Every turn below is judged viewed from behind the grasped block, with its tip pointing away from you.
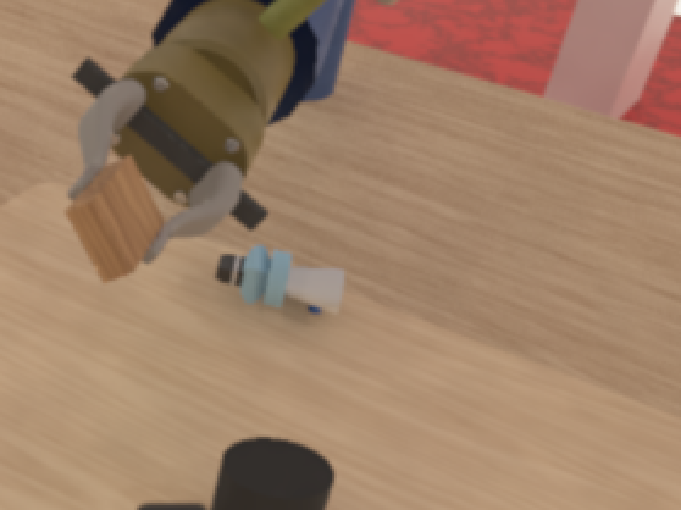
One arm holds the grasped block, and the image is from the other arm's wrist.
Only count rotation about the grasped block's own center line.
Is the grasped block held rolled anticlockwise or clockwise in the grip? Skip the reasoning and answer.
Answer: anticlockwise
